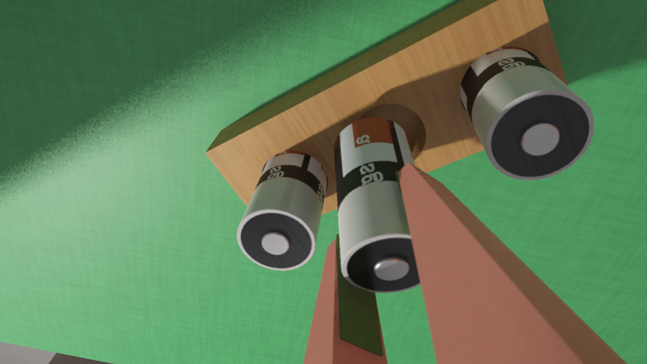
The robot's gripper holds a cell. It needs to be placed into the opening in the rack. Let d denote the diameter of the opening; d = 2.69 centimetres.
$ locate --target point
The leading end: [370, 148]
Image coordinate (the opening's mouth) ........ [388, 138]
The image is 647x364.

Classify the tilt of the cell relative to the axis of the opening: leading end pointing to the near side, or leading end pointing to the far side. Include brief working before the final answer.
Leading end at [370, 148]
50 mm back along its center line: [391, 266]
If it were straight, that would be at [369, 242]
The difference has a component of 27.9 px to the far side
At about 2.95 px/mm, that's 27.9 / 2.95 = 9.5 mm
Its tail end leans asin(9.5 / 50) = 11° that way, so its leading end points to the near side
So: Near side

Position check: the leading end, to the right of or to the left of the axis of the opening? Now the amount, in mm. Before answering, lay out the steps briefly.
Leading end at [370, 148], opening at [388, 138]
Gap along the axis ≈ 8.7 mm
Pushed straight in, it lands at [371, 136]
Its miss has a component of 17.4 px left
Scale that way ≈ 2.75 px/mm
Offset = 17.4 / 2.75 = 6.3 mm
So: 6.3 mm left

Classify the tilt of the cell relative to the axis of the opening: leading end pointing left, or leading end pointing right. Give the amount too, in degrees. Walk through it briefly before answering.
Leading end at [370, 148]
50 mm back along its center line: [391, 266]
If it were straight, that would be at [369, 242]
The difference has a component of 21.2 px right
At about 3.95 px/mm, that's 21.2 / 3.95 = 5.4 mm
Its tail end leans asin(5.4 / 50) = 6° that way, so its leading end points left
So: 6° left

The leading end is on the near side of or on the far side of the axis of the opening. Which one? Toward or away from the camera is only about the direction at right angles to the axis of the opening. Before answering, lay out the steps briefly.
Leading end at [370, 148], opening at [388, 138]
Gap along the axis ≈ 8.7 mm
Pushed straight in, it lands at [371, 136]
Its miss has a component of 2.0 px to the near side
Scale that way ≈ 2.46 px/mm
Offset = 2.0 / 2.46 = 0.8 mm
So: Near side
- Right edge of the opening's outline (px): [426, 136]
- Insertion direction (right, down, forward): [0.10, -0.53, 0.84]
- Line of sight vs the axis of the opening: 27°
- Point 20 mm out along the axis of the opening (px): [390, 165]
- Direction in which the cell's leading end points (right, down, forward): [-0.02, -0.68, 0.73]
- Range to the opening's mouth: 15.5 cm
